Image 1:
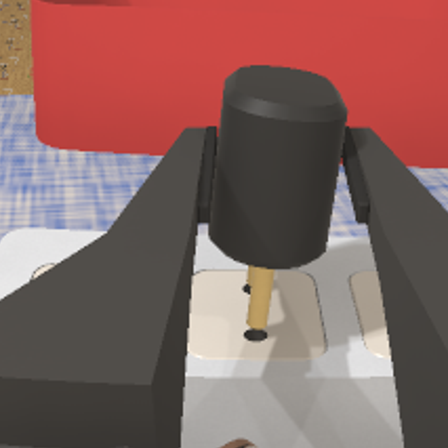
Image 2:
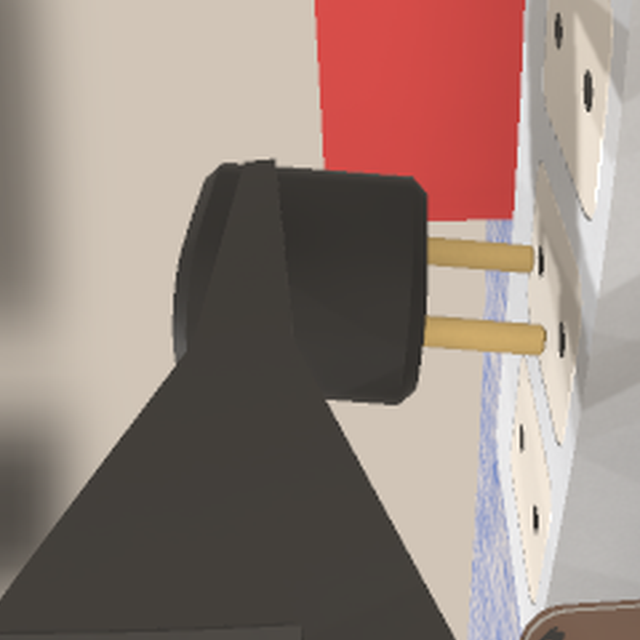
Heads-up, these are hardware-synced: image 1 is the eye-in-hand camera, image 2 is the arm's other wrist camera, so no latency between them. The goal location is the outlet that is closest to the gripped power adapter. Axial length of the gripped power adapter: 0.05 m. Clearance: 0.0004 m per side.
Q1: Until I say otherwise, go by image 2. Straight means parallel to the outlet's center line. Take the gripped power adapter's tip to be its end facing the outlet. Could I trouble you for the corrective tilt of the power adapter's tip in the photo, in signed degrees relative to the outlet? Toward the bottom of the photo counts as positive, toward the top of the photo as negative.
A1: -6°
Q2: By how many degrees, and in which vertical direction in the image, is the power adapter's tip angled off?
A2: 6° down
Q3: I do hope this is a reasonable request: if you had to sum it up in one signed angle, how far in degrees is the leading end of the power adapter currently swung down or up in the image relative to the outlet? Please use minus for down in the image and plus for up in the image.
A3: -6°
